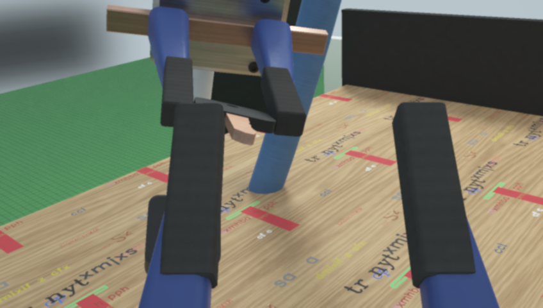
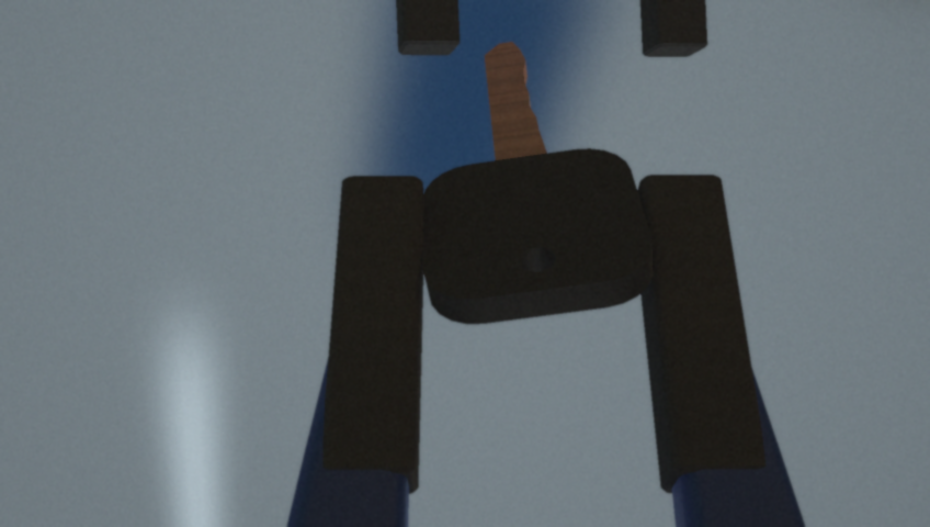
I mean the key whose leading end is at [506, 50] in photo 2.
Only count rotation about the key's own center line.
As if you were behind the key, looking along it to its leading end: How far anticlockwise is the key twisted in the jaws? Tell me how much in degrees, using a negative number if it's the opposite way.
8.0

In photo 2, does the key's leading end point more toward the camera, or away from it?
Away

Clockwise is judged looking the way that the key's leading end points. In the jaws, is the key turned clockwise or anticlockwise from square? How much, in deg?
Anticlockwise, 8.0 degrees
